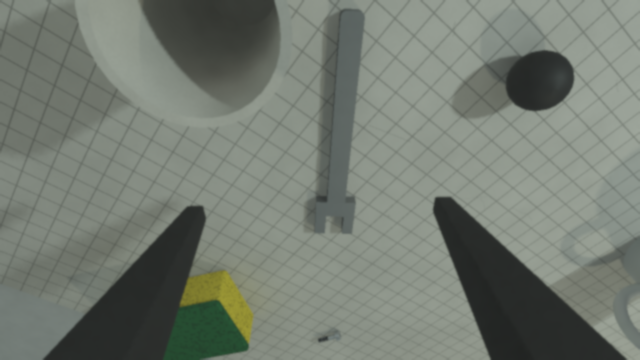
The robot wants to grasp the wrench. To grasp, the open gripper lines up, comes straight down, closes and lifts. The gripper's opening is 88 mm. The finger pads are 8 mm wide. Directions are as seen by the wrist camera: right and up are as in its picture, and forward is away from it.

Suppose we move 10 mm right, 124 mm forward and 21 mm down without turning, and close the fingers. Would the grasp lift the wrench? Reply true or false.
false

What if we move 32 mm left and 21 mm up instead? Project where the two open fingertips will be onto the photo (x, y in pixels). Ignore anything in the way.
(122, 156) and (351, 148)

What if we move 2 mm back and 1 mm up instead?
(202, 208) and (435, 200)

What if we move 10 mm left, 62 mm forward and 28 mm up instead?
(222, 151) and (381, 146)

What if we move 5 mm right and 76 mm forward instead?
(253, 200) and (401, 195)
